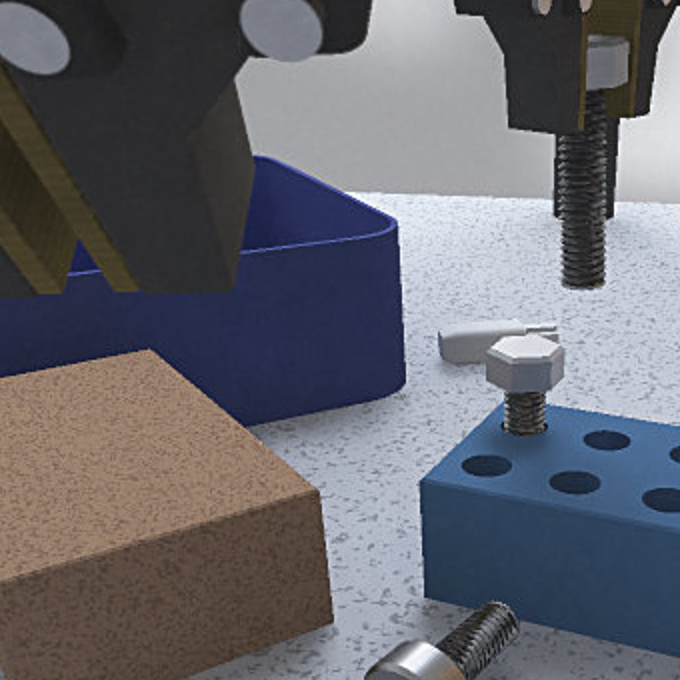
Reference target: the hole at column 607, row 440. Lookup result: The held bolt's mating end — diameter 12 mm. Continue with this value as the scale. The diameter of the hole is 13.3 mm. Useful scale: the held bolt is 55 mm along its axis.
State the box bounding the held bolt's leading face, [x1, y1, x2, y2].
[560, 278, 605, 290]
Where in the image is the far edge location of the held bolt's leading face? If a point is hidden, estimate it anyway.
(583, 278)
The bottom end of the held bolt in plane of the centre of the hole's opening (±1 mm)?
No
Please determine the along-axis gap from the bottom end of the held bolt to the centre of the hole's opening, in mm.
41
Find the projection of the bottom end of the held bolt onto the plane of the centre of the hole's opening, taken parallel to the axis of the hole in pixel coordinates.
(575, 430)
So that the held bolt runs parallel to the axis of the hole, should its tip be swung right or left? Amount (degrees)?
3° left
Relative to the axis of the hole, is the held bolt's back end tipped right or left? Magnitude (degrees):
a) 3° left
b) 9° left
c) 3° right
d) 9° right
a
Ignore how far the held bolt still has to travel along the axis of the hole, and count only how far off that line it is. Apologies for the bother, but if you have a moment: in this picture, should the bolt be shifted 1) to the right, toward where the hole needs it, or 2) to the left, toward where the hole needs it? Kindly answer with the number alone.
1
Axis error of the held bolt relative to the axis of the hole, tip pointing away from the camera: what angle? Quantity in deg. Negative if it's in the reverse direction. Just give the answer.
0
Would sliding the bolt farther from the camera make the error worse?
Yes
